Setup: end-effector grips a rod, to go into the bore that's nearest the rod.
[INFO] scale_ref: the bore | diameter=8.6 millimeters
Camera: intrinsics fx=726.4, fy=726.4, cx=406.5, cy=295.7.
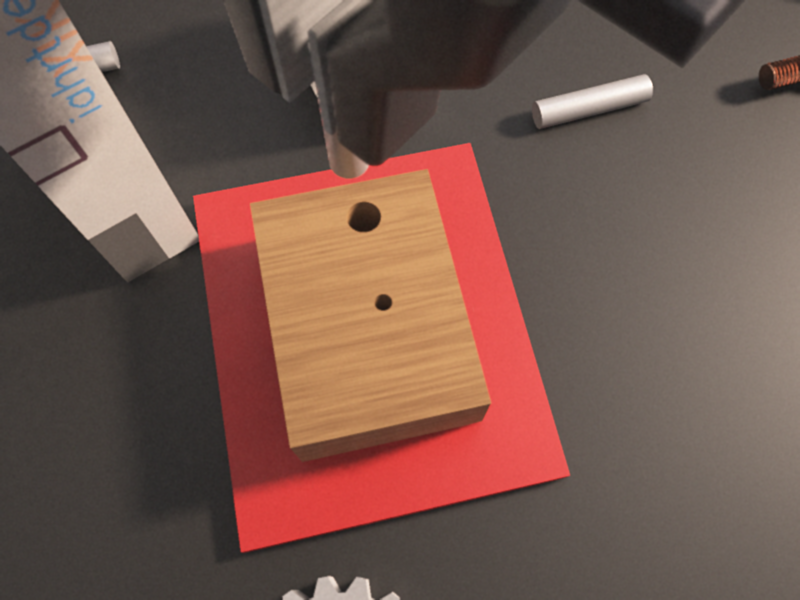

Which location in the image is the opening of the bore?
(363, 217)
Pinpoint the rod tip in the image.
(349, 161)
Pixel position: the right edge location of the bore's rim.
(381, 215)
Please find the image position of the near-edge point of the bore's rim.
(365, 232)
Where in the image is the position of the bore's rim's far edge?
(362, 201)
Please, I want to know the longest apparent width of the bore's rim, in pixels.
35 px
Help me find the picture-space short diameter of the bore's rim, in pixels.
31 px
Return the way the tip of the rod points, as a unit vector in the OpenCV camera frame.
[0.00, 0.37, 0.93]
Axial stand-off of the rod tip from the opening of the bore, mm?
32.8 mm
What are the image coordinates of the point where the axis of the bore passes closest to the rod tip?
(355, 141)
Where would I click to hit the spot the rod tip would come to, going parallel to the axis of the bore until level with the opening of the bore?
(358, 234)
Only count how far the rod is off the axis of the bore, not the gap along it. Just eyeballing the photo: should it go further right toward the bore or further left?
It should go further right.
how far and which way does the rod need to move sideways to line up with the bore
1.8 mm right
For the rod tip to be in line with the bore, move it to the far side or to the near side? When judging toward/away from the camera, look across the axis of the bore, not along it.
Far side
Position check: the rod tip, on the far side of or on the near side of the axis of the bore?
Near side
